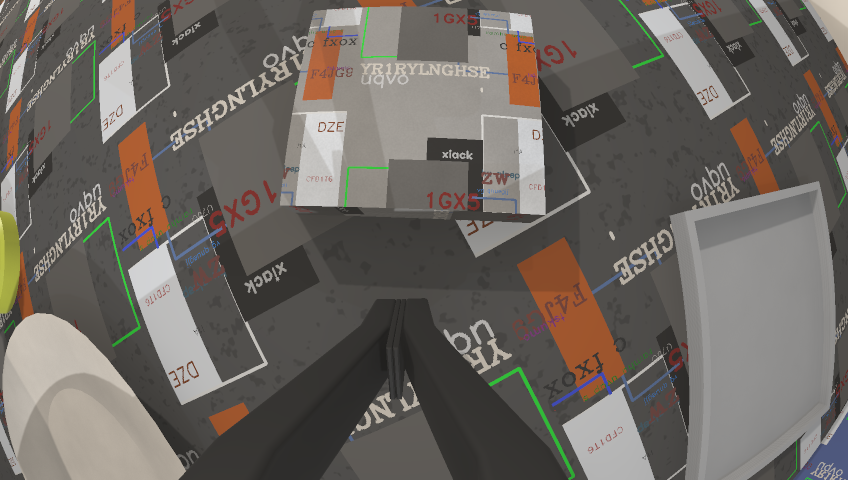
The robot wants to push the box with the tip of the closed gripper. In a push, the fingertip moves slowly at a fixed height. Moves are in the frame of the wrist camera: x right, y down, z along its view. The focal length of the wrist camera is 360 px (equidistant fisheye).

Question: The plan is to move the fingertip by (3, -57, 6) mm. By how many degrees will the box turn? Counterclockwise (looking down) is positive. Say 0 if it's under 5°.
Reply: 0

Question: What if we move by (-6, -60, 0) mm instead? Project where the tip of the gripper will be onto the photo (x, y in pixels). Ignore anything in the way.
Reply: (385, 166)

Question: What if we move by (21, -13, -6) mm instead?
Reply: (458, 289)

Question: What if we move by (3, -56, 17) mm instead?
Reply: (410, 184)

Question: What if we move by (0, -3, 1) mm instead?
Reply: (402, 312)

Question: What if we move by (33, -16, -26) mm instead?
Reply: (498, 286)

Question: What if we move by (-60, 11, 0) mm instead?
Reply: (262, 339)
